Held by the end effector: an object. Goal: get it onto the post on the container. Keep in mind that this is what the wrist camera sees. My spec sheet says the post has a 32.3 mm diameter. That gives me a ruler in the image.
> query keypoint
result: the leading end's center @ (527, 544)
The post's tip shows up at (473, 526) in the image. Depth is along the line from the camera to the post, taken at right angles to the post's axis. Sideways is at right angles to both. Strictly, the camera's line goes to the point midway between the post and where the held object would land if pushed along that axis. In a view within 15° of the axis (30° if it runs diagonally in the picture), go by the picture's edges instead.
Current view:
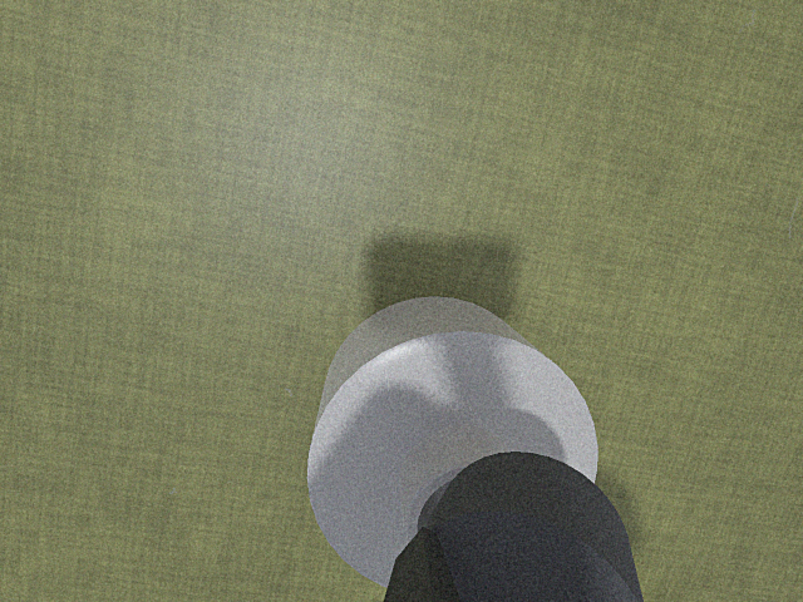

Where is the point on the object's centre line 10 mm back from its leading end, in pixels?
(522, 576)
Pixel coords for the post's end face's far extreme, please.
(495, 577)
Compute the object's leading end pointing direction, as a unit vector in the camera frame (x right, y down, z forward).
[0.34, -0.04, 0.94]
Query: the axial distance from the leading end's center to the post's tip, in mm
17.7
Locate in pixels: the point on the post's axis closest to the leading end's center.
(495, 587)
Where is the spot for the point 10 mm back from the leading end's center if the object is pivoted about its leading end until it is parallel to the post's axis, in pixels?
(547, 586)
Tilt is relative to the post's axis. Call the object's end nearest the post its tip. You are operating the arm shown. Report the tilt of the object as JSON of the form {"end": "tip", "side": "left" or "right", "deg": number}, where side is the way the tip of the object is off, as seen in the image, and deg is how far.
{"end": "tip", "side": "right", "deg": 18.9}
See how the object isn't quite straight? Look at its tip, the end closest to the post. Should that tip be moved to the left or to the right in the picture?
Left
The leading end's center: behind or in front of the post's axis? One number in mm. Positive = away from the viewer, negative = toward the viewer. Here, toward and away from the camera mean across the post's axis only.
-6.4
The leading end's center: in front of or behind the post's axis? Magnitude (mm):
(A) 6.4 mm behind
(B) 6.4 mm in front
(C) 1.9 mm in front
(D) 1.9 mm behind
B
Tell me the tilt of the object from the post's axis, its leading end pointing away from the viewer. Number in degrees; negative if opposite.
17.7
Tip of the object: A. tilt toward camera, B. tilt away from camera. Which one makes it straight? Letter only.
A
